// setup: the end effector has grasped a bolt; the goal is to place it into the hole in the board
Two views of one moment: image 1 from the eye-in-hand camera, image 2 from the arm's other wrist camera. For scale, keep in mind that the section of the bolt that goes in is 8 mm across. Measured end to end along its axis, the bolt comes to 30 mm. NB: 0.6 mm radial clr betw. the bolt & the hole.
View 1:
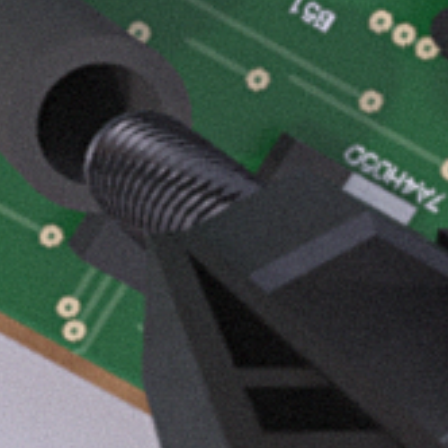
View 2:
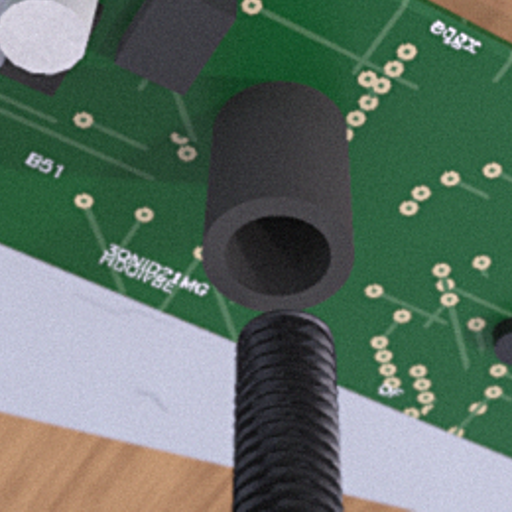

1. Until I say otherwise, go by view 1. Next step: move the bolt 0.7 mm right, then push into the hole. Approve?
Yes. It's already straight, so go ahead.
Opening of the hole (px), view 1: [100, 124]
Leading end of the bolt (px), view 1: [141, 165]
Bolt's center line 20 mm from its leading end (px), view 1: [277, 280]
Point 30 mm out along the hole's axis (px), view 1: [300, 297]
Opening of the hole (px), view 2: [277, 256]
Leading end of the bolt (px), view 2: [285, 341]
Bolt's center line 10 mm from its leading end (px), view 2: [286, 447]
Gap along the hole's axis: 9.4 mm
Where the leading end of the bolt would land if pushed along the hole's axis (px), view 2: [286, 258]
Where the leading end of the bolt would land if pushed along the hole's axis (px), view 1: [90, 121]
